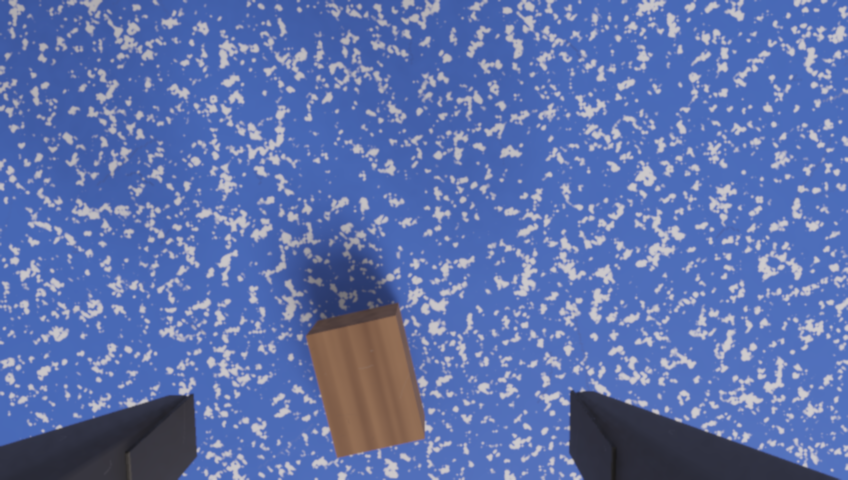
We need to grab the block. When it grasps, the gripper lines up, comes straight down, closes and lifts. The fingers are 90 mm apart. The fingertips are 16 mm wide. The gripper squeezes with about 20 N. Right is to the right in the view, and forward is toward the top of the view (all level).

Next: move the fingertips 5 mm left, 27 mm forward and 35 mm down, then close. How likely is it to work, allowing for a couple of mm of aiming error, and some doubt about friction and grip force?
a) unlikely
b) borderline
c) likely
b

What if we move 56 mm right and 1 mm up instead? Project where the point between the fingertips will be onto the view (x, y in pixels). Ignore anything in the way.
(614, 424)

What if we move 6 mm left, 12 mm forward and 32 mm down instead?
(370, 335)

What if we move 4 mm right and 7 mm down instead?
(399, 411)

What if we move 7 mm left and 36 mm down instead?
(367, 370)
